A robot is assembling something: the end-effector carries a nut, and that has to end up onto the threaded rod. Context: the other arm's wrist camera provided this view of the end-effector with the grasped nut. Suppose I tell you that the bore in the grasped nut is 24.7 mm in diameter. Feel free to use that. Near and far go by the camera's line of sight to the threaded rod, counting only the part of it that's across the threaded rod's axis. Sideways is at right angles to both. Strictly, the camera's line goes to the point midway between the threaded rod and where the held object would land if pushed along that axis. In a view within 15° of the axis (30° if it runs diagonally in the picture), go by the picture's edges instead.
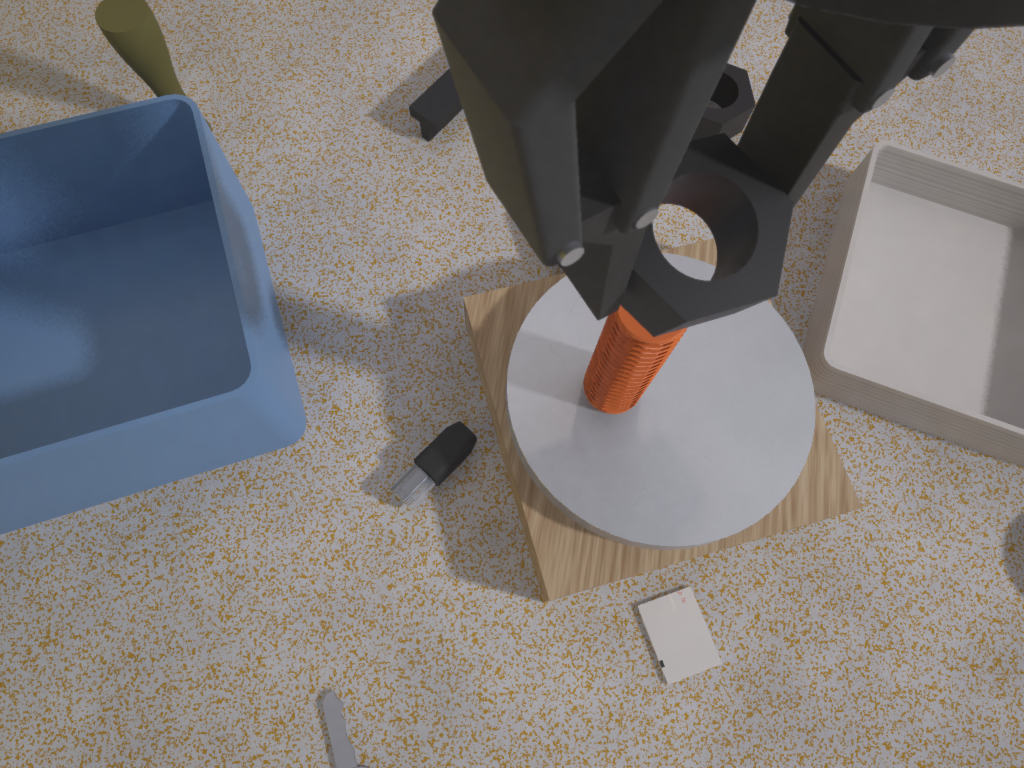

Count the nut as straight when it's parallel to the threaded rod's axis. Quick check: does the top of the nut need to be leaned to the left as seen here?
Yes.
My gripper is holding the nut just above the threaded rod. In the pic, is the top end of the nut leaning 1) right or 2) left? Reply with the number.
1
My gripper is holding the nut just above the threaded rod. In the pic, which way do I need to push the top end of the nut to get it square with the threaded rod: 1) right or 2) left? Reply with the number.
2
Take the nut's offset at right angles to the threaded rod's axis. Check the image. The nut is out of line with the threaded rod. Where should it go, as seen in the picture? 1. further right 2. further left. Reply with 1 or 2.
1
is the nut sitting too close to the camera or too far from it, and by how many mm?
too close to the camera, 4 mm
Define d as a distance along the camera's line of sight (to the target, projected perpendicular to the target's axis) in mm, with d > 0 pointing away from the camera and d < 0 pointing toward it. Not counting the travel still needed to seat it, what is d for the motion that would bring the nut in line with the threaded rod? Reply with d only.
4
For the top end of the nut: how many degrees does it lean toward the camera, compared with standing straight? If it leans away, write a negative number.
+9°
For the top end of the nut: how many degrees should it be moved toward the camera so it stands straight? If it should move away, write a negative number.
-9°
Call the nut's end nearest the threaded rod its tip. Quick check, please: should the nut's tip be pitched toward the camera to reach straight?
Yes
